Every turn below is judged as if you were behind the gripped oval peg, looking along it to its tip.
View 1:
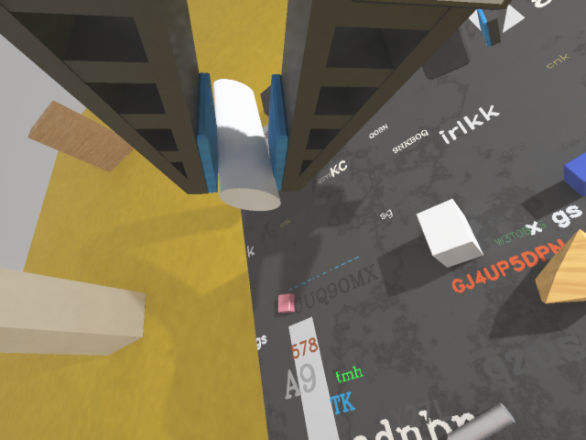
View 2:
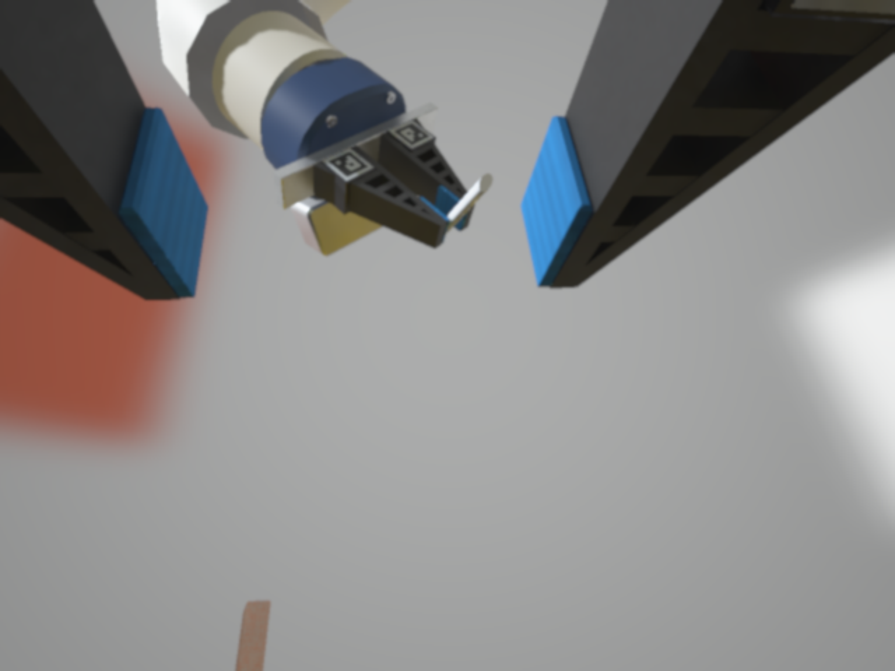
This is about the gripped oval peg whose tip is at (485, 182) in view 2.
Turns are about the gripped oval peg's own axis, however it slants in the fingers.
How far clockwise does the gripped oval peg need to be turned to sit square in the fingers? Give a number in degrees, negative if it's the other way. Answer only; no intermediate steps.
-18
